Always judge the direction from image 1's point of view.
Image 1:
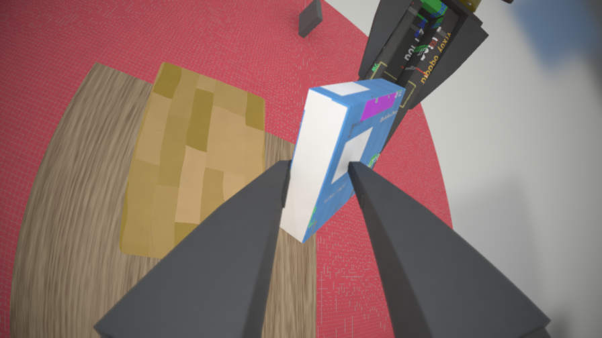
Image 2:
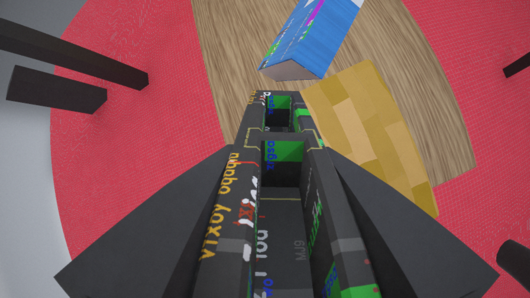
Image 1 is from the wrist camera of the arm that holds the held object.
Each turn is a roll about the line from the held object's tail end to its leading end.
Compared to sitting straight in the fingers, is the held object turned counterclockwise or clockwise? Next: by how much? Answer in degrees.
clockwise, 15 deg

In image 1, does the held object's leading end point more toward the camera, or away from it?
away

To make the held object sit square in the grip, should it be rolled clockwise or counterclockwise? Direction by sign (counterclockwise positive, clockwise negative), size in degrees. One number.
15
